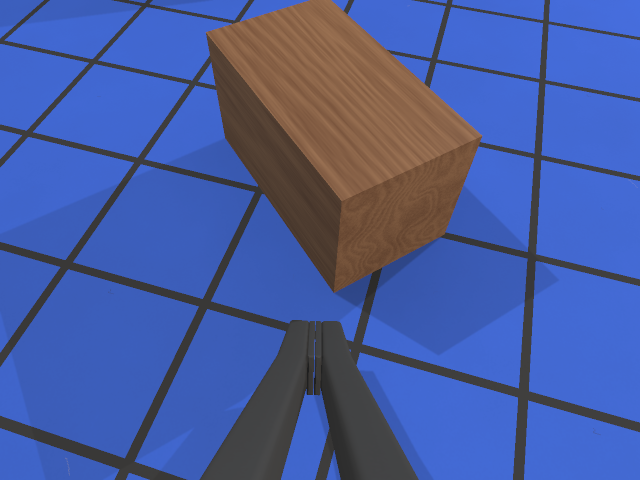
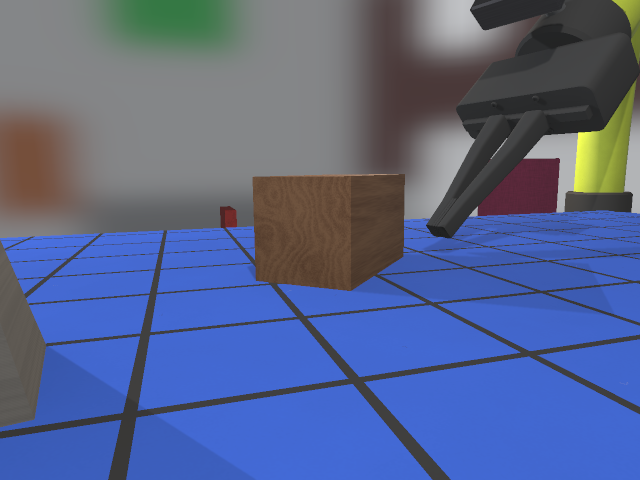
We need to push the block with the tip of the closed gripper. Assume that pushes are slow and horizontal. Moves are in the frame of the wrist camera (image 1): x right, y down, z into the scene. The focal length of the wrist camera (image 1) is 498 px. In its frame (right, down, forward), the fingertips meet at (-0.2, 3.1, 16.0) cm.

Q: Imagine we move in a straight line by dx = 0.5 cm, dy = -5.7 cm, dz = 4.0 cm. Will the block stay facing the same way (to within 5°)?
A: No

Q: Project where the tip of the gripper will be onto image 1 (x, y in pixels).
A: (328, 177)

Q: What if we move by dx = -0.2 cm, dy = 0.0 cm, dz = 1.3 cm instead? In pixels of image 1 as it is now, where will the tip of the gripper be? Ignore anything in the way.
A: (309, 330)

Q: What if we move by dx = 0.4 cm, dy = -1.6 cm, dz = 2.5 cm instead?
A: (327, 280)

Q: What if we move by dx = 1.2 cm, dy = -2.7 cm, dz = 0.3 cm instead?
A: (351, 254)

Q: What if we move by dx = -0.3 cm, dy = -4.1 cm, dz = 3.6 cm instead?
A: (309, 215)

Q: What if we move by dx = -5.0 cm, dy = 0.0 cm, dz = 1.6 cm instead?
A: (173, 329)
